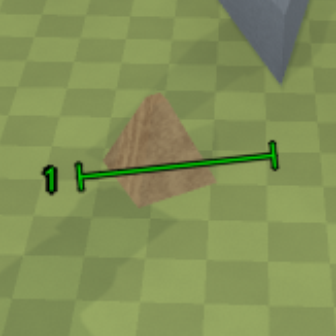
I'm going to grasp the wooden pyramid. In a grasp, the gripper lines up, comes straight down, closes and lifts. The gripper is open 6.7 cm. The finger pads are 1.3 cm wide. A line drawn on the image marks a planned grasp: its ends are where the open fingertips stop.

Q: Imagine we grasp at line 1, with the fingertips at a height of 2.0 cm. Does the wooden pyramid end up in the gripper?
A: No
